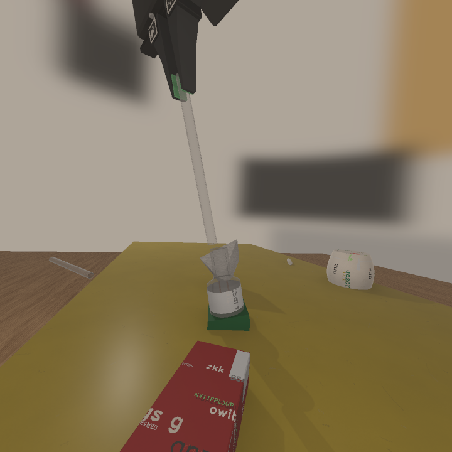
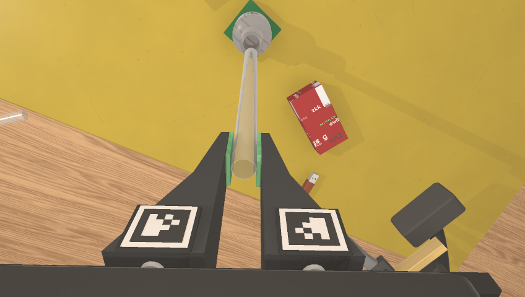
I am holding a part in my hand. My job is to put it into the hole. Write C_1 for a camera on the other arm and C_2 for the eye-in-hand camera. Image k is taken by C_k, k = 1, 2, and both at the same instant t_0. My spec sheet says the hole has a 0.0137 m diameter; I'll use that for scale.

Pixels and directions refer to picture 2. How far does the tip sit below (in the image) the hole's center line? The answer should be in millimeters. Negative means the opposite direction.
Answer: 7.1

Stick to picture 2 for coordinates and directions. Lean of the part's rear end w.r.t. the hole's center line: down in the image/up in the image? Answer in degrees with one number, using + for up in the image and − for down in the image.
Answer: -3

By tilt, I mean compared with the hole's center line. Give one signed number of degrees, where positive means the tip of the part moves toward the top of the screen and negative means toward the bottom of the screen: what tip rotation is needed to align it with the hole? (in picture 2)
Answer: -3

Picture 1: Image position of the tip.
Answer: (212, 244)

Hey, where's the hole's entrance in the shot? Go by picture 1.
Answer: (218, 248)

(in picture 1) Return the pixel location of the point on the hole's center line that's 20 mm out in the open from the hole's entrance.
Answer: (215, 230)

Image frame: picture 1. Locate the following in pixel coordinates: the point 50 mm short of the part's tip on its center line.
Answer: (203, 196)

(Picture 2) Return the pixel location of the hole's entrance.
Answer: (251, 43)

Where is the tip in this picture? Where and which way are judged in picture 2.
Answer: (251, 54)

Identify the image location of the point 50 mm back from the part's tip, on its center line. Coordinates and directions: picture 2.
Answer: (249, 73)

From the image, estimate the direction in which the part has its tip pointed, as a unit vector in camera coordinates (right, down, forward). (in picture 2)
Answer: [-0.01, -0.53, 0.85]

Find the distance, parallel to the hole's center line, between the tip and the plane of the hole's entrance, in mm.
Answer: 6.1 mm

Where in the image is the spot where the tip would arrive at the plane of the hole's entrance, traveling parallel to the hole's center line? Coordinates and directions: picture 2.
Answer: (251, 52)

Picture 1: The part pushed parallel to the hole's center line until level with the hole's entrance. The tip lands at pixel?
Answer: (213, 249)
